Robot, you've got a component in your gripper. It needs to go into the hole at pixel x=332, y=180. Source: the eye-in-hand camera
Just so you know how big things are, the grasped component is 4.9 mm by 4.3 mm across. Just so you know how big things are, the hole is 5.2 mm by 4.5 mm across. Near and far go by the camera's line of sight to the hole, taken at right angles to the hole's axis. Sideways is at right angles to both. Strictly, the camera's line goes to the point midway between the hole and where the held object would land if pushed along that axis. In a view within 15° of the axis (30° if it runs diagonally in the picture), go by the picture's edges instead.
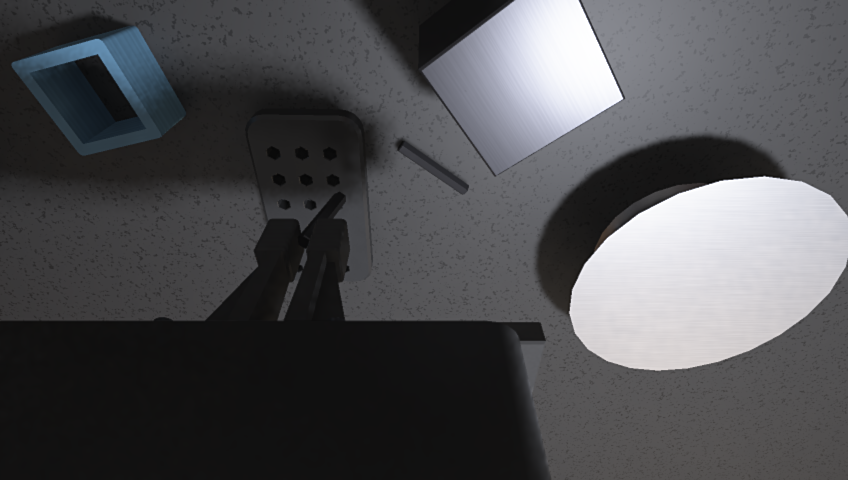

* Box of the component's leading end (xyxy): [334, 191, 346, 203]
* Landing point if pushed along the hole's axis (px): [344, 182]
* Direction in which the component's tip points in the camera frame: [0.17, -0.50, 0.85]
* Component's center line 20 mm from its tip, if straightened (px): [330, 230]
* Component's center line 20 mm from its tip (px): [318, 224]
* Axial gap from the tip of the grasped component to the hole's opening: 10.8 mm
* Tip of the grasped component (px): [340, 197]
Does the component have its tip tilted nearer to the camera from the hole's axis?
No
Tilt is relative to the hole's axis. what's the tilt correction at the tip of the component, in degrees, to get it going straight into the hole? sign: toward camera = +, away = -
+2.4°
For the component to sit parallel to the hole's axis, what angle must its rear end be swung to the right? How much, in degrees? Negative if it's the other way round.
+11.7
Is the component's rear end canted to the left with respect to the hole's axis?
Yes
